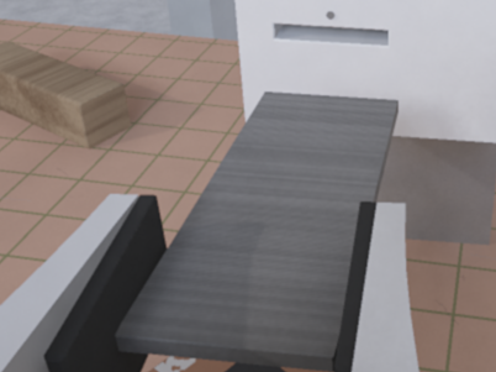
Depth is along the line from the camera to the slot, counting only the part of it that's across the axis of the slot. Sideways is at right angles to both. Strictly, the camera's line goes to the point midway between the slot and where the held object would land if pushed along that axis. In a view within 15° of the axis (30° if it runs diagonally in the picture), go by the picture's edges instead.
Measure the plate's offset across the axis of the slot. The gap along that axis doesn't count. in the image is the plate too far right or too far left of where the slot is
too far right

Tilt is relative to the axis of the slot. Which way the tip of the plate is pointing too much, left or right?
It points too much to the right.

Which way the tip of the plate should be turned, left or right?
It should be turned to the left.

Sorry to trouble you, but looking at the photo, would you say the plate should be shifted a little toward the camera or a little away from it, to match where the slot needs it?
away
